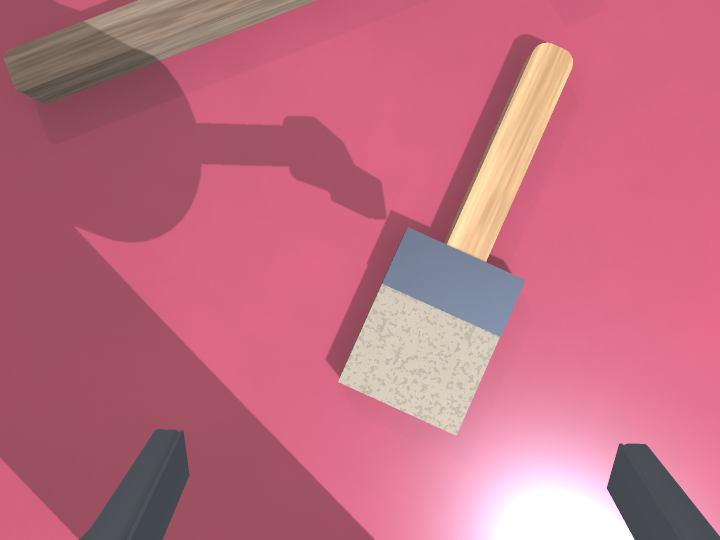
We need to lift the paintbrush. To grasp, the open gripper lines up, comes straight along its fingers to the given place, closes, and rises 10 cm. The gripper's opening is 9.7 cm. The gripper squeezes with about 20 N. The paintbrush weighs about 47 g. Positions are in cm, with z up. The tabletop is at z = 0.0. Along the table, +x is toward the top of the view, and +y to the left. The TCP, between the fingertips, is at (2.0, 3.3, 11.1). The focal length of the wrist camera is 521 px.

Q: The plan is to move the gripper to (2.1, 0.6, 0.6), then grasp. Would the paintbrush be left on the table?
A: No

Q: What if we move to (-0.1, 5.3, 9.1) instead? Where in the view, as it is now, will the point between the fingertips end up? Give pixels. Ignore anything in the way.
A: (317, 517)

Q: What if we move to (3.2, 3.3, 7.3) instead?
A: (389, 378)
